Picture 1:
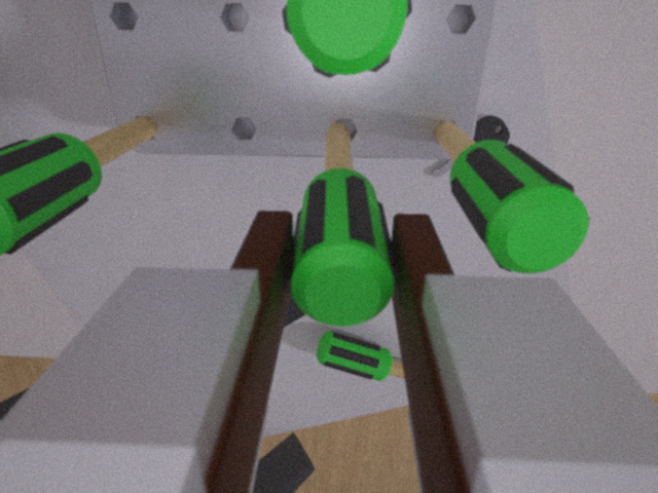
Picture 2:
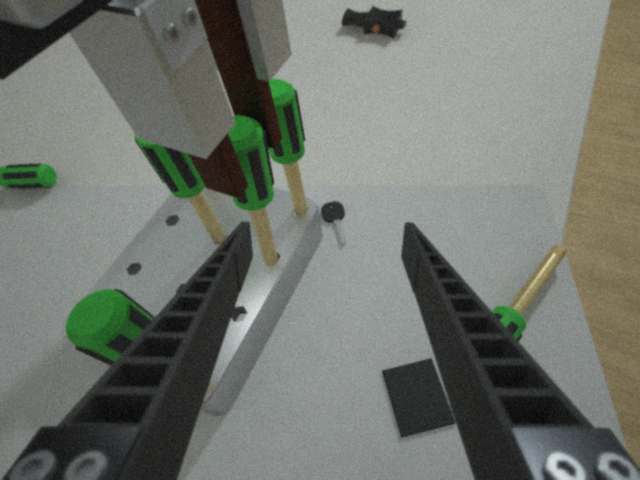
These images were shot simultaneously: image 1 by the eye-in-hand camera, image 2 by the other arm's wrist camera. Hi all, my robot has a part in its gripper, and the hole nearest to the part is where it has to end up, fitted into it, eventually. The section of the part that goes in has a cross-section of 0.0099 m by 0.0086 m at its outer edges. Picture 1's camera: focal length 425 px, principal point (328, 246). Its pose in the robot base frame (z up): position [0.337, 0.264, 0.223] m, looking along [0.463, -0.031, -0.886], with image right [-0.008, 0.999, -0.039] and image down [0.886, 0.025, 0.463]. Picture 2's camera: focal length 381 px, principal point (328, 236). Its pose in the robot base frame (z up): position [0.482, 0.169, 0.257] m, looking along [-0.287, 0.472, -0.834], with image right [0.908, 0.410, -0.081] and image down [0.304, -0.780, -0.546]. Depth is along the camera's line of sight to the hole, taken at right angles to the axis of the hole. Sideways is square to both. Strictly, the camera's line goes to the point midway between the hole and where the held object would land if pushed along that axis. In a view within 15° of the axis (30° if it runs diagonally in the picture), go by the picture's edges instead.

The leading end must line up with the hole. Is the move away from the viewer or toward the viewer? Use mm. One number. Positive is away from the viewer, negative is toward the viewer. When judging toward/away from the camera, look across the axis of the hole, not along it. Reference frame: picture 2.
2.2

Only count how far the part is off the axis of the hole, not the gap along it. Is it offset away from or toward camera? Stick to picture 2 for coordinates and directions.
Toward

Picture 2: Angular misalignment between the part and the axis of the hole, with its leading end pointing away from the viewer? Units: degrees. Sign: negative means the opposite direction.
2

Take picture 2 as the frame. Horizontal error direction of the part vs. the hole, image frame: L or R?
L

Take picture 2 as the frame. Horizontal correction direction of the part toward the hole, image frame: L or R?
R

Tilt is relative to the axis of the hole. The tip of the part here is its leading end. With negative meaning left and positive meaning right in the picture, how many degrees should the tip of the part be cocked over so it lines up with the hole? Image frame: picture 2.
4°

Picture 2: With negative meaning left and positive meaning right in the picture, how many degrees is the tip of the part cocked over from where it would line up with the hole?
-4°
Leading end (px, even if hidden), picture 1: (338, 132)
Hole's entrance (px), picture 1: (344, 131)
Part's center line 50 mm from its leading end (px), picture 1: (339, 177)
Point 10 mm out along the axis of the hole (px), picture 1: (344, 136)
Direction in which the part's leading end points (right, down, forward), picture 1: [0.01, -0.52, 0.85]
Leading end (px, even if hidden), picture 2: (271, 260)
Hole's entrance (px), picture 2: (272, 257)
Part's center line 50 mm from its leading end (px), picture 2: (259, 216)
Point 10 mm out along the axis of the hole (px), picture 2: (269, 249)
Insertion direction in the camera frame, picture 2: [0.08, 0.55, 0.83]
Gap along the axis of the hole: 0.5 mm
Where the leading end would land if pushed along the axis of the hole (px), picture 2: (271, 260)
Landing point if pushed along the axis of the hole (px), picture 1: (338, 132)

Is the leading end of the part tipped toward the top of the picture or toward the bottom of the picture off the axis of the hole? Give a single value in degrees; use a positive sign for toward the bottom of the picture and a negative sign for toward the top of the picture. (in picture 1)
-4

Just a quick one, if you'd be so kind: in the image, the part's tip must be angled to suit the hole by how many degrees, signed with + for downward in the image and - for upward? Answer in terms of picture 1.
+4°
